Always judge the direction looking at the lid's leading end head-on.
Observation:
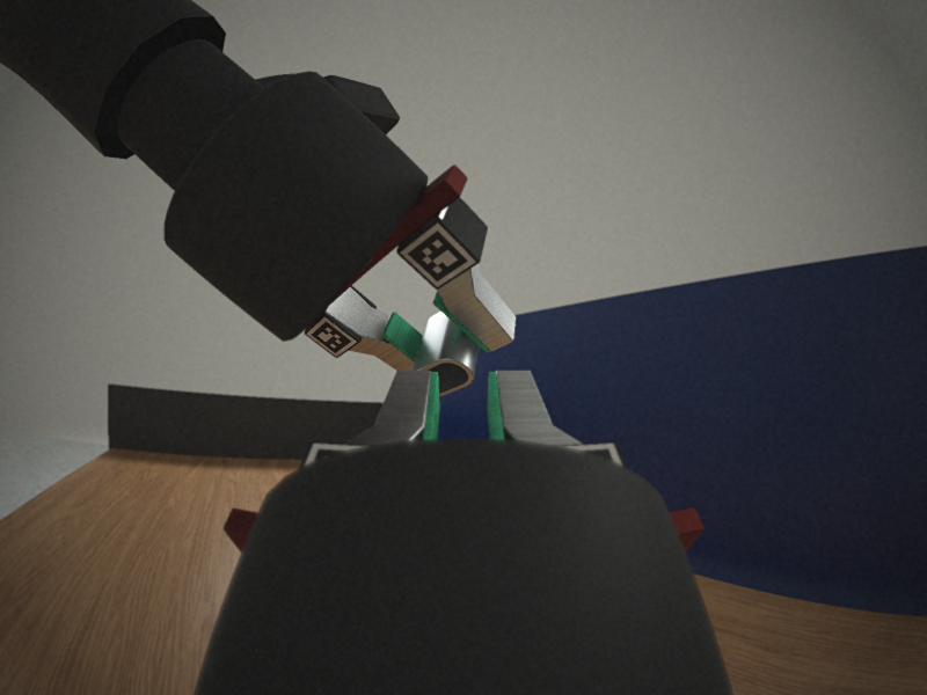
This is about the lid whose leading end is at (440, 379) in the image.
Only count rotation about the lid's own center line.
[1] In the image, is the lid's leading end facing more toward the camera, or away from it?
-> toward
